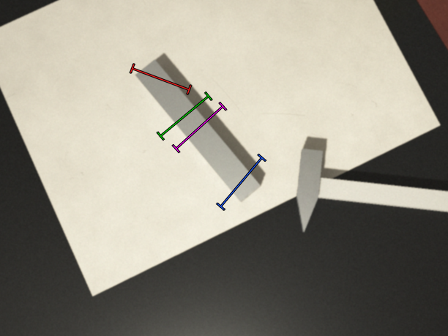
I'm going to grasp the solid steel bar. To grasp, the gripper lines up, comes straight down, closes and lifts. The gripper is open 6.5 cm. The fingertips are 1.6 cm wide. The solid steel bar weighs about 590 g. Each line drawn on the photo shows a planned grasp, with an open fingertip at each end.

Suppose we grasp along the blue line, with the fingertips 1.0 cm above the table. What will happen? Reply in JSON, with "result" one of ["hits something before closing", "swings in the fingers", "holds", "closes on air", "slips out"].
{"result": "swings in the fingers"}
